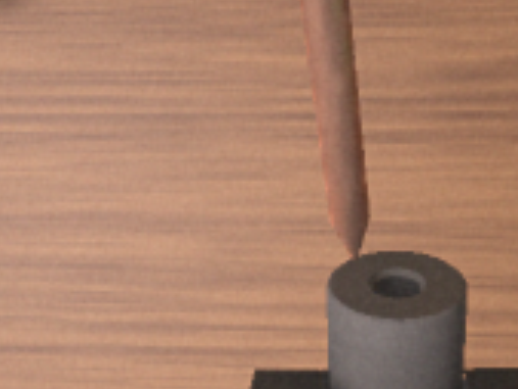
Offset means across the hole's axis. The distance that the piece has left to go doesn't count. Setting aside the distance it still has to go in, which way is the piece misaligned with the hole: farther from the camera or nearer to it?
Farther
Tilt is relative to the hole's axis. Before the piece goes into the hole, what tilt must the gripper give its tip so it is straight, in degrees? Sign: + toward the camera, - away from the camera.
+17°
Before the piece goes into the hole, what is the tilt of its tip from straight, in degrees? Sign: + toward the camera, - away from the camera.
-17°
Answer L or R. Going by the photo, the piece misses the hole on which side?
L
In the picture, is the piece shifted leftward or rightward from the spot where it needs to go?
It's shifted leftward.
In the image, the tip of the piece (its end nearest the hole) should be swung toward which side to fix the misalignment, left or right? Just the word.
left
